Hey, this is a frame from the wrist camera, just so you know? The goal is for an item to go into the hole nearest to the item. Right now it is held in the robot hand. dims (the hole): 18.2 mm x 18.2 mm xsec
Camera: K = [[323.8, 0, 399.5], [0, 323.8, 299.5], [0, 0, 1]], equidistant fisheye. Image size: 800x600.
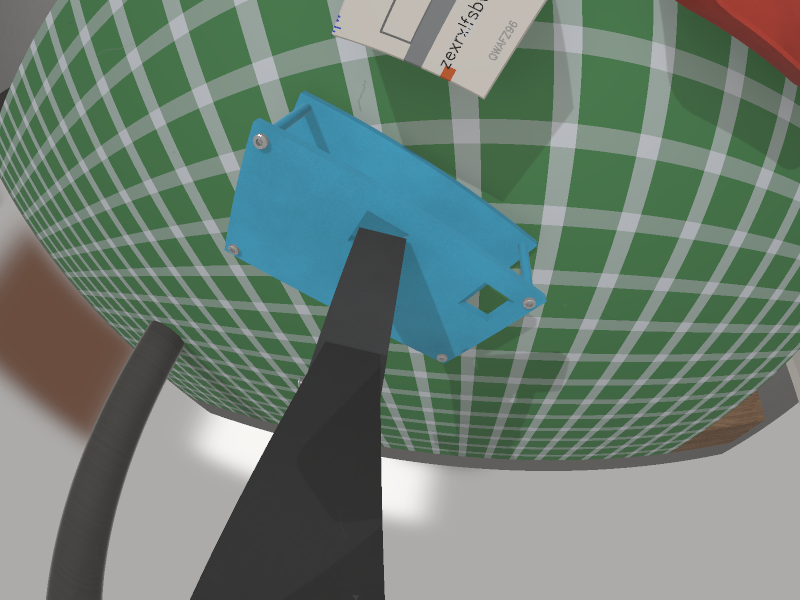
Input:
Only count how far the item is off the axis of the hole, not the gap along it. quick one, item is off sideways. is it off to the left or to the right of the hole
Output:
to the right

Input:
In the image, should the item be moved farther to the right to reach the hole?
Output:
No

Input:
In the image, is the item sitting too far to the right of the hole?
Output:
Yes

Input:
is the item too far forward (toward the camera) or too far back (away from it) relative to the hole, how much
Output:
too far back, 3.1 mm

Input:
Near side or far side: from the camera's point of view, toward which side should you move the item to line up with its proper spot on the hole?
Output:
Near side

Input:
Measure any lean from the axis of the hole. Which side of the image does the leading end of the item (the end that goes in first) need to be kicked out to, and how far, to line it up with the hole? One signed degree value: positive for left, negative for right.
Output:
-3.0°

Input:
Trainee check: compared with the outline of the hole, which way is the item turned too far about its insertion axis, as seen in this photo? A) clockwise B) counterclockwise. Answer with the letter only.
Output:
B

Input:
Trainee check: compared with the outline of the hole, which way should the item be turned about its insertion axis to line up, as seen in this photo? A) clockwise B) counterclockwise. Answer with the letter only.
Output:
A

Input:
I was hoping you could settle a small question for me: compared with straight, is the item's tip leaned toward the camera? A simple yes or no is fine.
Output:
No

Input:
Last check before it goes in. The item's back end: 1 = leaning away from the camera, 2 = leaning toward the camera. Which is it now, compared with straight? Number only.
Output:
2

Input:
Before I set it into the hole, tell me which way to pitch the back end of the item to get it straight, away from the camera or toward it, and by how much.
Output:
Away from the camera by 6.1°
